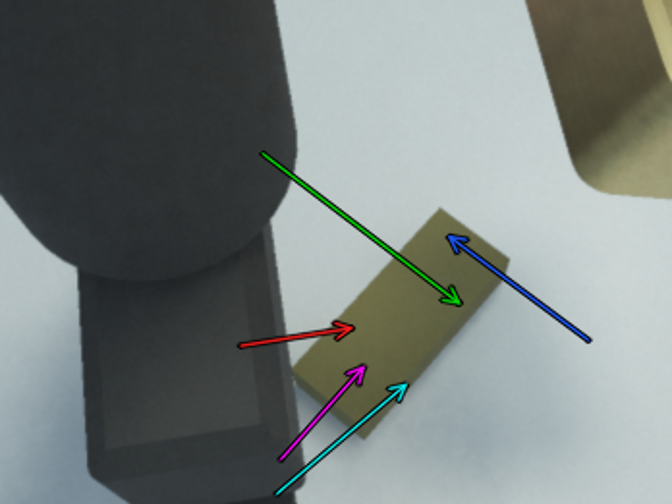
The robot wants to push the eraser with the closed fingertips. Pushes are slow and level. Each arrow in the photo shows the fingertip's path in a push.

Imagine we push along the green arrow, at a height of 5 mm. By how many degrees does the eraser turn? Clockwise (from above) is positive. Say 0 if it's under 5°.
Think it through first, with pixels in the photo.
The push goes from [262, 153] to [459, 303].
In the photo, it goes mostly right.
The center of mass is at [402, 321].
The push's line passes above the center of mass.
Pushing right, above the center of mass, turns it clockwise.
Answer: 50
